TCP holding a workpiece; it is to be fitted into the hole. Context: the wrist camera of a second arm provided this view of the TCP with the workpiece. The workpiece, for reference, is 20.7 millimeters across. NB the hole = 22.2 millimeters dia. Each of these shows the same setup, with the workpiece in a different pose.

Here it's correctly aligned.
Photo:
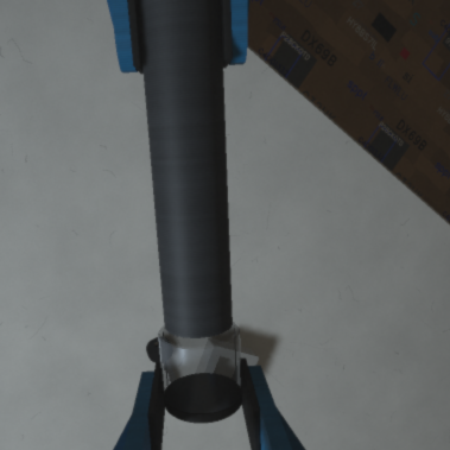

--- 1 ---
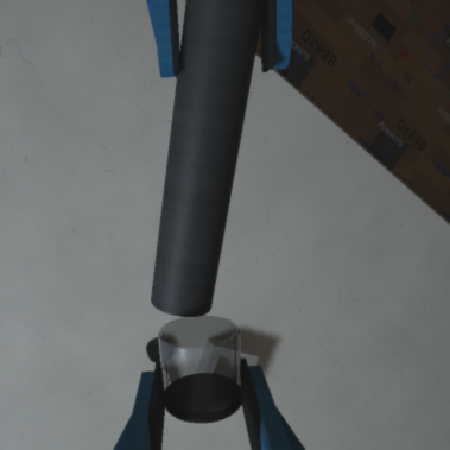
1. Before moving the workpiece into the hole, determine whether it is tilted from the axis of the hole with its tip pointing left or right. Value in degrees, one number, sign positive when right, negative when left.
-11
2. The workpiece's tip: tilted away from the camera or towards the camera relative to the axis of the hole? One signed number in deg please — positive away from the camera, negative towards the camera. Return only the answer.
5
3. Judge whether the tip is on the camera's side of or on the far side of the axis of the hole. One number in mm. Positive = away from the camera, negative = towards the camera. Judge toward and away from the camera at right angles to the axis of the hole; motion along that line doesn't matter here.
17.5
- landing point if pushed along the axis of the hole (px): (181, 310)

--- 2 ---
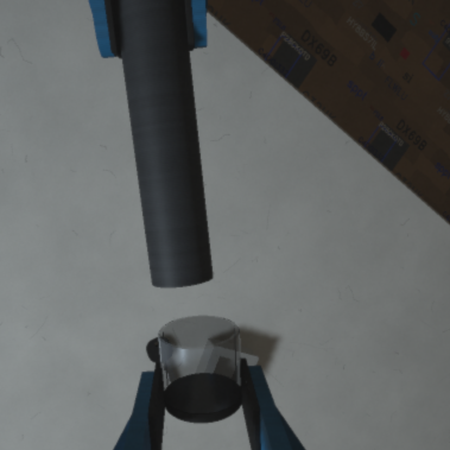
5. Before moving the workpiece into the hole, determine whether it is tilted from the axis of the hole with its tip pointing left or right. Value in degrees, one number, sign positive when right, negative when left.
3
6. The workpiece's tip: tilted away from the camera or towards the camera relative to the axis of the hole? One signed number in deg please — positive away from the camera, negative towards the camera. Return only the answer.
-6
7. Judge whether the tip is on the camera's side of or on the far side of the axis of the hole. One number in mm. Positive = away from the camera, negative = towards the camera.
18.5
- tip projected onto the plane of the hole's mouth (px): (184, 309)

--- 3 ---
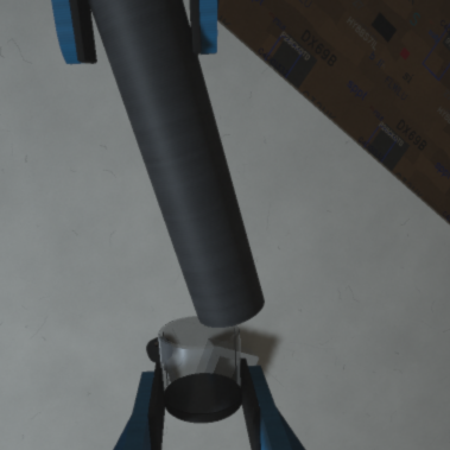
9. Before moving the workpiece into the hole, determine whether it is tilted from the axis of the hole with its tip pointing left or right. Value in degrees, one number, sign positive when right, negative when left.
13
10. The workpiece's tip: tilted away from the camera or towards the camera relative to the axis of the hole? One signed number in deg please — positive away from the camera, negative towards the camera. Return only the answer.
8
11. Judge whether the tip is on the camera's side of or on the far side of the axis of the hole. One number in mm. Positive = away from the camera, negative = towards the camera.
1.0
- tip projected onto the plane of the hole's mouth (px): (231, 327)

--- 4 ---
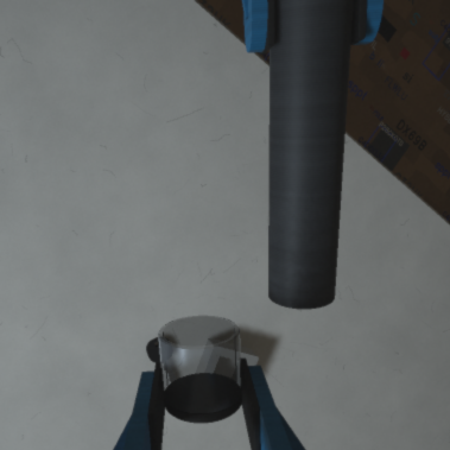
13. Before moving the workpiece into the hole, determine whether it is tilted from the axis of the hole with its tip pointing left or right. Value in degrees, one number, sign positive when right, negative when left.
-1
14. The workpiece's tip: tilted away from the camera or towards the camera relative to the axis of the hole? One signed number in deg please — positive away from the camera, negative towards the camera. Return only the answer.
4
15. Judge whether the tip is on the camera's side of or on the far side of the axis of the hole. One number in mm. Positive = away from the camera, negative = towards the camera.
14.2
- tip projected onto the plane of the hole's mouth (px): (300, 311)

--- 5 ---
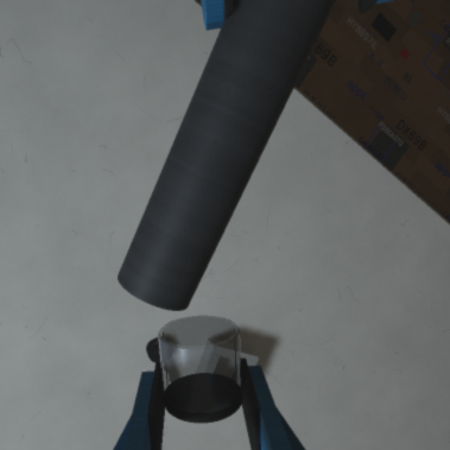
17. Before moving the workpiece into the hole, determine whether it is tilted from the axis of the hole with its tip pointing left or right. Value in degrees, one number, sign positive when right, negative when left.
-27
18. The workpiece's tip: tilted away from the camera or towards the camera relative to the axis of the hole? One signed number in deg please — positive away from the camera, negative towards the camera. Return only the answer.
3
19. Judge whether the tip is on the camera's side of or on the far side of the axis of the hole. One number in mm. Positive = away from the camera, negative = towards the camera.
-12.1
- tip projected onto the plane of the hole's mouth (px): (158, 350)

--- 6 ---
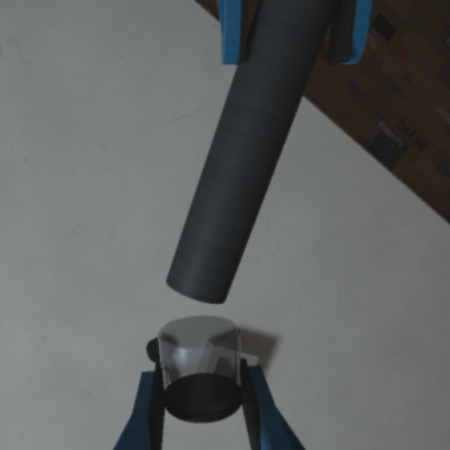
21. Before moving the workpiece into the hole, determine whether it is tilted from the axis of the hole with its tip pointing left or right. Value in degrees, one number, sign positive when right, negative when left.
-22
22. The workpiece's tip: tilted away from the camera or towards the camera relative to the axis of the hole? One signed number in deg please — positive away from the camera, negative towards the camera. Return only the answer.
-1
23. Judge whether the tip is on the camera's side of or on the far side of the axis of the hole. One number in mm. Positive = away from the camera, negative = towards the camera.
14.4
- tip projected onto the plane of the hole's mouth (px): (197, 312)

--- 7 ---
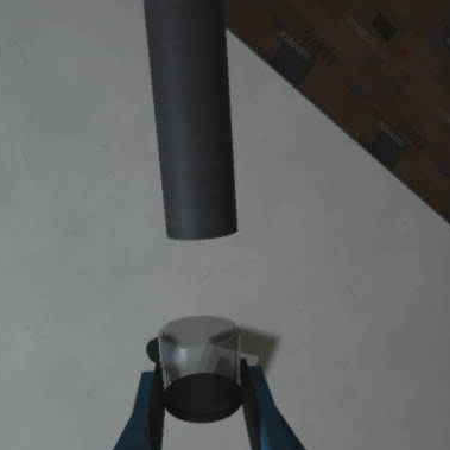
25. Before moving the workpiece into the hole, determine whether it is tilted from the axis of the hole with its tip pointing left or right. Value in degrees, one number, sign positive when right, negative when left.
1
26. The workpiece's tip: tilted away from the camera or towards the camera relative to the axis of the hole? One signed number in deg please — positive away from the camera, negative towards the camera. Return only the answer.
-2
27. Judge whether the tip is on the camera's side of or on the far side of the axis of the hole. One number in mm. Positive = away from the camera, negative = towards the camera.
2.8
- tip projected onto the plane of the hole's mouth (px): (207, 326)
